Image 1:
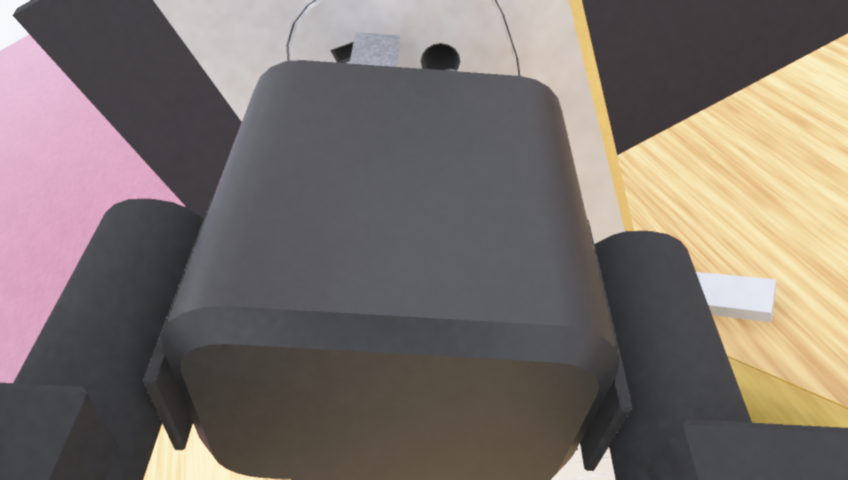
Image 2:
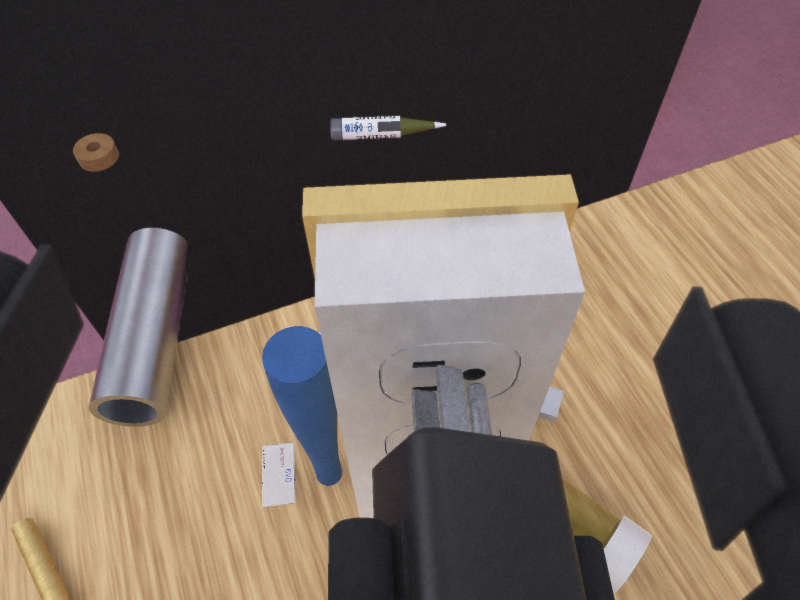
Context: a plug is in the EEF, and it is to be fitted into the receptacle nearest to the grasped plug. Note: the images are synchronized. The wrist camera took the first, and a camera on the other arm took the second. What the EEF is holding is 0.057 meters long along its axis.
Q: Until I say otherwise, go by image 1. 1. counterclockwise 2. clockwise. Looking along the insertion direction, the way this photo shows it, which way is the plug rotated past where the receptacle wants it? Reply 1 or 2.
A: 2

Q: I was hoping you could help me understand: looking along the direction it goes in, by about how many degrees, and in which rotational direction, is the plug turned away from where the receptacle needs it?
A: 26° clockwise

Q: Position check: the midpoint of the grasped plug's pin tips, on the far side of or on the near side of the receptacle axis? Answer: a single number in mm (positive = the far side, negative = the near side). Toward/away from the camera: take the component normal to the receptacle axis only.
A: -0.5

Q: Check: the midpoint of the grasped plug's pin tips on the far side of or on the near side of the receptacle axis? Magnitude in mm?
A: near side, 0.5 mm
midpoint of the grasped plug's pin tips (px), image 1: (411, 78)
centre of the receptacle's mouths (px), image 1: (404, 73)
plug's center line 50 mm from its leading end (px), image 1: (393, 359)
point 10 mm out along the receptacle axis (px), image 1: (401, 111)
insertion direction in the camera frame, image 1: [0.02, -0.72, 0.70]
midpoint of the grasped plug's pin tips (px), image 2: (454, 382)
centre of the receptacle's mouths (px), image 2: (449, 375)
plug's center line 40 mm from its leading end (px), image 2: (474, 556)
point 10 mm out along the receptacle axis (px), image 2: (453, 413)
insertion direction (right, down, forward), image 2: [-0.06, -0.82, 0.57]
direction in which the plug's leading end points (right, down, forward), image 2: [-0.06, -0.82, 0.57]
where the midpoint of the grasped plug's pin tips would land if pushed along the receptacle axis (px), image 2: (453, 375)
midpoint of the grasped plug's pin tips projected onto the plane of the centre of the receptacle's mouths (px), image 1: (411, 71)
